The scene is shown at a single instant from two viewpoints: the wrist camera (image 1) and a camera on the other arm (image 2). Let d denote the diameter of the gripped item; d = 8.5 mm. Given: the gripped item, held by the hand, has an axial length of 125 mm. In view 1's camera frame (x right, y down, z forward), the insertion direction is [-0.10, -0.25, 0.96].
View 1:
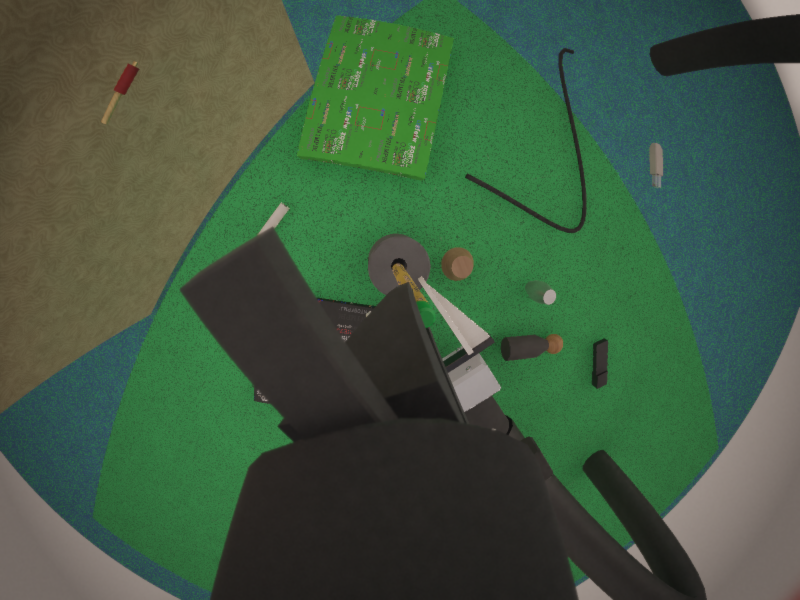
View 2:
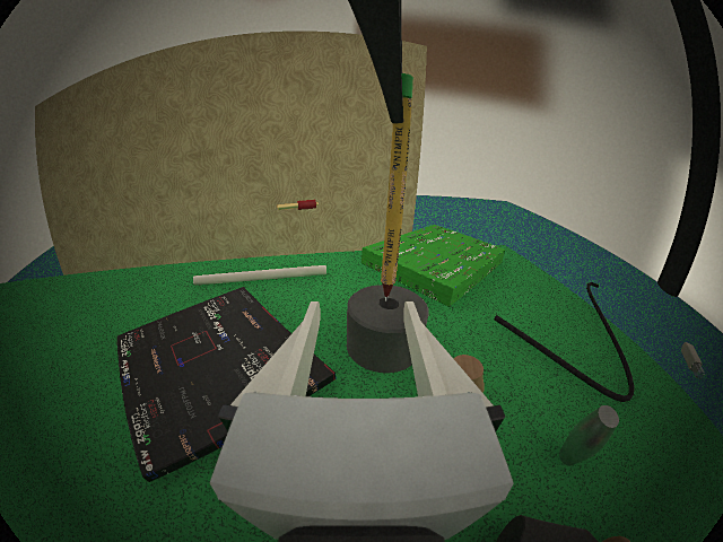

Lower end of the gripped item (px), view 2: [386, 300]
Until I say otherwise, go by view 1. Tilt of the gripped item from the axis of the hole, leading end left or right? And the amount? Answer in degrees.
0°
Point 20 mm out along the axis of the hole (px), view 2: [392, 273]
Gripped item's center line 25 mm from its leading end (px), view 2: [390, 263]
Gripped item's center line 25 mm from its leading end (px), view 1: [399, 272]
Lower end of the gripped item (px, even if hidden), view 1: [396, 266]
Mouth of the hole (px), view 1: [399, 266]
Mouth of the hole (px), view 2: [389, 303]
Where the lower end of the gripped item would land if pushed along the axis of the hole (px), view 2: [385, 301]
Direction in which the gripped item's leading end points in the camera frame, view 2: [-0.04, 0.89, 0.46]
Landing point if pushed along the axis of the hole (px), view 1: [396, 265]
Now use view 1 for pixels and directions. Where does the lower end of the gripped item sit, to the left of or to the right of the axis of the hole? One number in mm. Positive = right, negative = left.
-2.2
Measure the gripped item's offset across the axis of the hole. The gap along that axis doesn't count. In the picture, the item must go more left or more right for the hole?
More right
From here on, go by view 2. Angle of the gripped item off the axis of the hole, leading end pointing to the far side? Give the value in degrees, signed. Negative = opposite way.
0
